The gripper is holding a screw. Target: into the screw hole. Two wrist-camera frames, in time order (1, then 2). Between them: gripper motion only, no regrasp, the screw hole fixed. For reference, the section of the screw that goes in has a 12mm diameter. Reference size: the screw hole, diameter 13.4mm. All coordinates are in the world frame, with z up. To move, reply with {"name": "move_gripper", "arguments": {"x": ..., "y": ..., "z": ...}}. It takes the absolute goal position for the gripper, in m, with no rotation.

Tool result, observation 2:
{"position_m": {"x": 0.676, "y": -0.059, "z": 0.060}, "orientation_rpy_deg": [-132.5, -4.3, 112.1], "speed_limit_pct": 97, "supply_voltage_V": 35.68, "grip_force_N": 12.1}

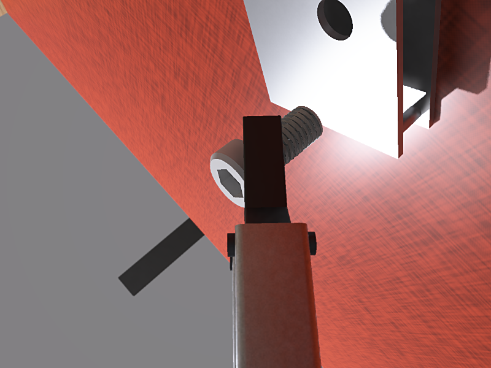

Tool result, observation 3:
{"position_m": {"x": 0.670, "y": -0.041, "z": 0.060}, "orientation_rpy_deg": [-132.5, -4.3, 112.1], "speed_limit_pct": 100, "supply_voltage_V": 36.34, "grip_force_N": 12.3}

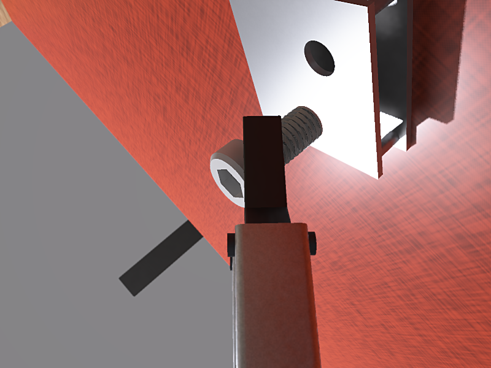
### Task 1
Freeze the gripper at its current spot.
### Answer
{"name": "move_gripper", "arguments": {"x": 0.670, "y": -0.041, "z": 0.060}}

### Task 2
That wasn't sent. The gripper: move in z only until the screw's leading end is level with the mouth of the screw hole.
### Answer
{"name": "move_gripper", "arguments": {"x": 0.670, "y": -0.041, "z": 0.039}}

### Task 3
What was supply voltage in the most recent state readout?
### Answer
36.34 V
